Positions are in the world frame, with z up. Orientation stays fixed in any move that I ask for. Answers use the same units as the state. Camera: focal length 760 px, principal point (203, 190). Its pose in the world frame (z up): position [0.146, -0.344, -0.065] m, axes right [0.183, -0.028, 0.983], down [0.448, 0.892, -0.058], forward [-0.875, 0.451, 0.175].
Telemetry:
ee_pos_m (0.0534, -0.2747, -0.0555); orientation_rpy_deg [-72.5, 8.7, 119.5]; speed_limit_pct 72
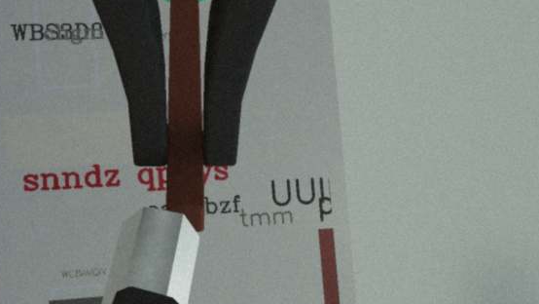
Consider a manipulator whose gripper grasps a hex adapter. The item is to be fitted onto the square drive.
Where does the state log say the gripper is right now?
(0.0534, -0.2747, -0.0555)

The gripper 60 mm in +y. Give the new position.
(0.0534, -0.2147, -0.0555)

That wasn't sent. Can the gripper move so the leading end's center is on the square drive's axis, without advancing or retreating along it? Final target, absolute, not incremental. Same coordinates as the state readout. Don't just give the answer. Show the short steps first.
Now at (0.0534, -0.2747, -0.0555)
Move by (0.0007, -0.0002, 0.0038)
x: 0.0534 + 0.0007 = 0.0541
y: -0.2747 - 0.0002 = -0.2749
z: -0.0555 + 0.0038 = -0.0517
=> (0.0541, -0.2749, -0.0517)
